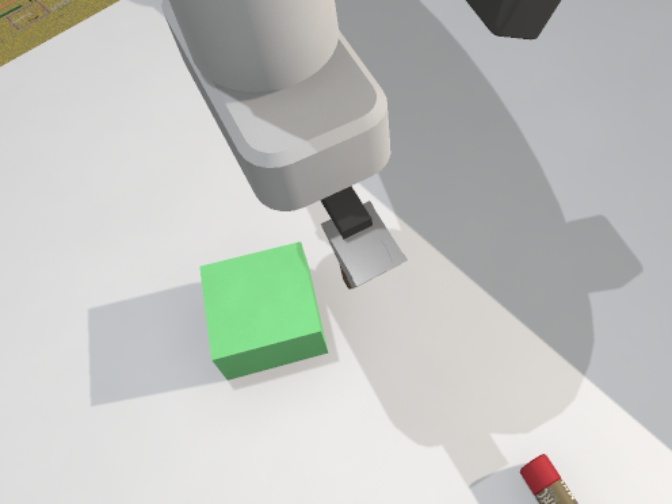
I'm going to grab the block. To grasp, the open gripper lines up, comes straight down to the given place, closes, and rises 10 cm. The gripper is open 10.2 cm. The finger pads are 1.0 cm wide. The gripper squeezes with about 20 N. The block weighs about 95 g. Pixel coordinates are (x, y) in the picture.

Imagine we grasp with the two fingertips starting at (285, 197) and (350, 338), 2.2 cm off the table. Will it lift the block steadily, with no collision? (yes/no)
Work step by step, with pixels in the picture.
Way in: clear.
The fingers overlap it by 1.0 cm from their tips.
They meet a corner or a slope.
That's too steep for friction to hold.
Answer: no
